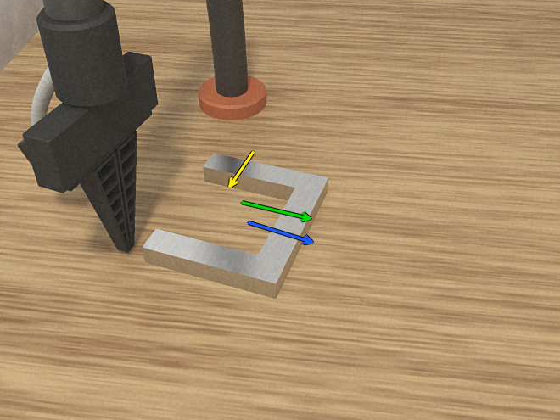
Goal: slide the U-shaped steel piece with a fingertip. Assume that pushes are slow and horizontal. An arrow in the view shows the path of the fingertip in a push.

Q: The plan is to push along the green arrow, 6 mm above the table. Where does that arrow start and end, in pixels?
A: From (242, 202) to (309, 218)

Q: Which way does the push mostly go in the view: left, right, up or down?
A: right

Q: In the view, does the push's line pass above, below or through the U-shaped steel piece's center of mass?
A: Above it

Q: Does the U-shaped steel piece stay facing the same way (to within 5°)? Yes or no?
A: No
